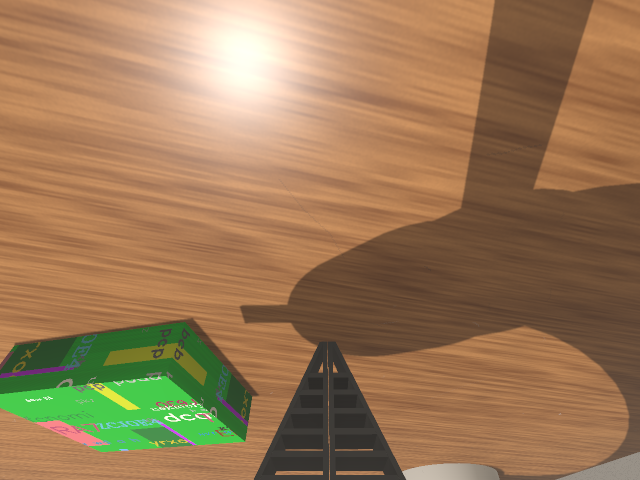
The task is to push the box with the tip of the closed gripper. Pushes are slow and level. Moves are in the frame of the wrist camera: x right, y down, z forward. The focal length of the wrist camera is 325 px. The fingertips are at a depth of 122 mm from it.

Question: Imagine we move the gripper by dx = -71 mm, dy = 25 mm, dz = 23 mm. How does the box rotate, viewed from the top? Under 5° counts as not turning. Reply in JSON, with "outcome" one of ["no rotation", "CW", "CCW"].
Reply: {"outcome": "no rotation"}

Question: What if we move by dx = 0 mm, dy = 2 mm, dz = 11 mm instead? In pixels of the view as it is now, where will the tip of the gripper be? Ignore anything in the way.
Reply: (327, 344)
